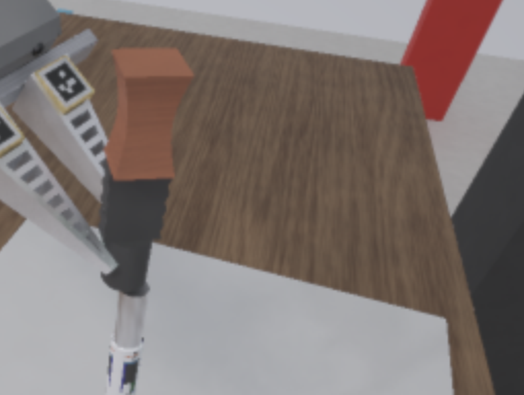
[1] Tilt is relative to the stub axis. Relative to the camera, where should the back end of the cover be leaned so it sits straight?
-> Away from the camera
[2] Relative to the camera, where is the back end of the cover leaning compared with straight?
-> Toward the camera
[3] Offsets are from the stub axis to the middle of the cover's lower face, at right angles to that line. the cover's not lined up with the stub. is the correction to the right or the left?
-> to the right
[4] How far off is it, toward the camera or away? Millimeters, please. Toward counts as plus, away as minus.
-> -4.8 mm
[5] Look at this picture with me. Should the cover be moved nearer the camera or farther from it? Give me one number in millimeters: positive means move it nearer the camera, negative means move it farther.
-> +4.8 mm
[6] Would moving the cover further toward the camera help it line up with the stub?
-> Yes
